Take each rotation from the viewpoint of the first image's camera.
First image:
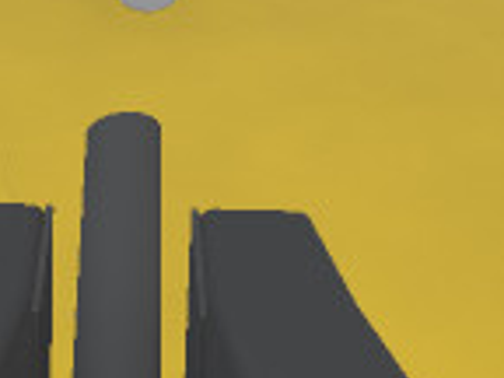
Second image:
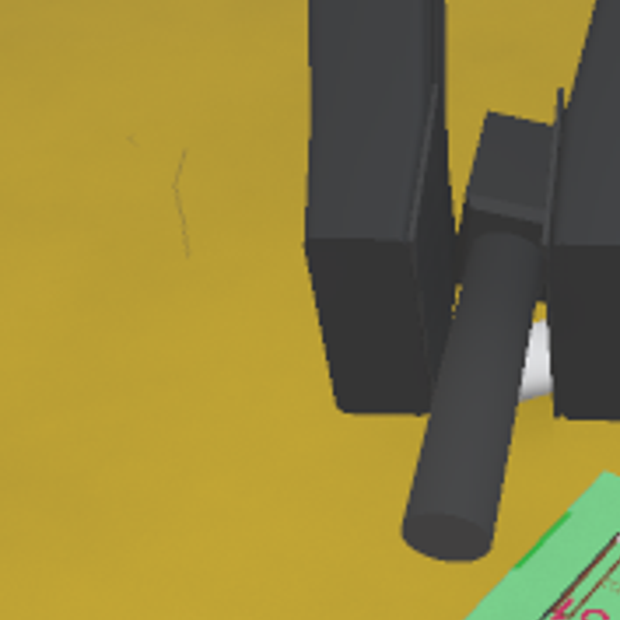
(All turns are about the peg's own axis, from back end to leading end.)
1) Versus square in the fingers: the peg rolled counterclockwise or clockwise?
counterclockwise
